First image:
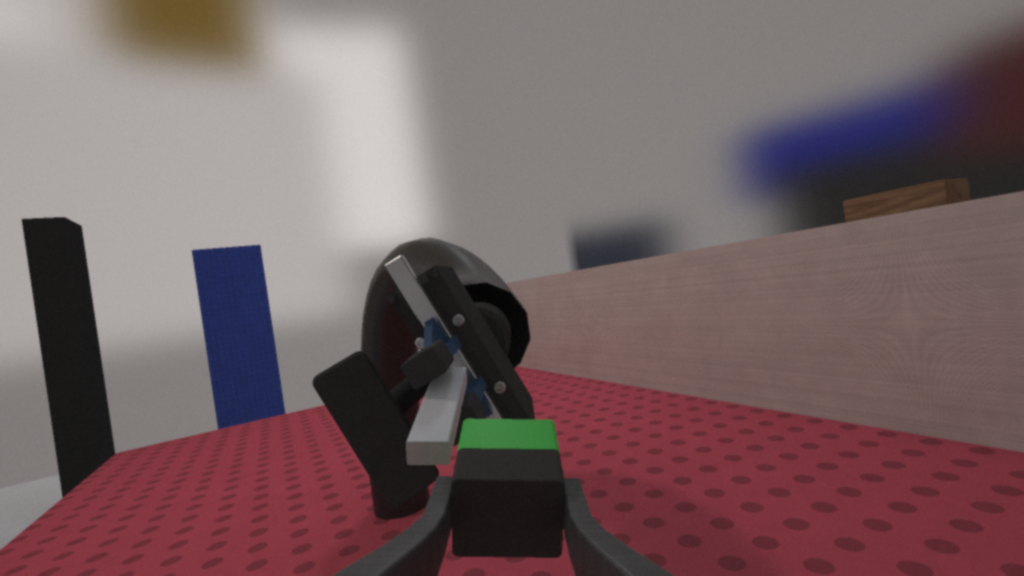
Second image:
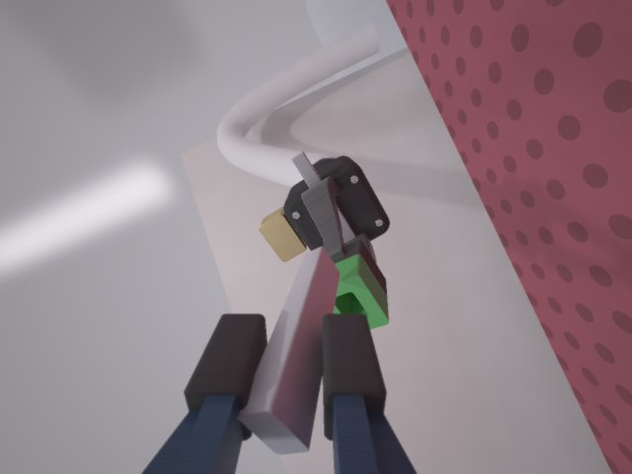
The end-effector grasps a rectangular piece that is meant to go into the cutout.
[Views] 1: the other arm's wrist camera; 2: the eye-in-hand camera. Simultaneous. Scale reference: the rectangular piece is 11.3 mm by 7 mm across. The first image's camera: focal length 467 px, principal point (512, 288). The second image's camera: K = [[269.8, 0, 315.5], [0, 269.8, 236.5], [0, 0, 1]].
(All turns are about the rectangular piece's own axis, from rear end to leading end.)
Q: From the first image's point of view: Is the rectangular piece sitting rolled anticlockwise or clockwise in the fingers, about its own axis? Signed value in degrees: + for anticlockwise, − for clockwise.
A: -32
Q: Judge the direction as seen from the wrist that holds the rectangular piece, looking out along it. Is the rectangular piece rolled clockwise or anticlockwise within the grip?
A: Anticlockwise
